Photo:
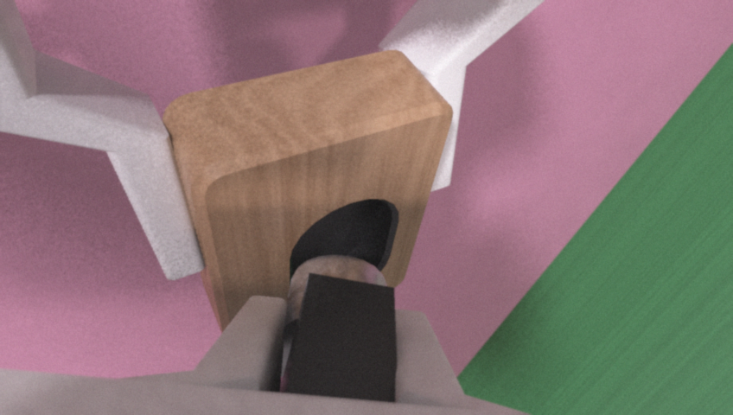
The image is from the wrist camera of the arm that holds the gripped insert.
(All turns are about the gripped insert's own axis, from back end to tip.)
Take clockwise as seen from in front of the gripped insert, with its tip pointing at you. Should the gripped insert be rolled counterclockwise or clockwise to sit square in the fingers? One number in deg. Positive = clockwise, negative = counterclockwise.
+8
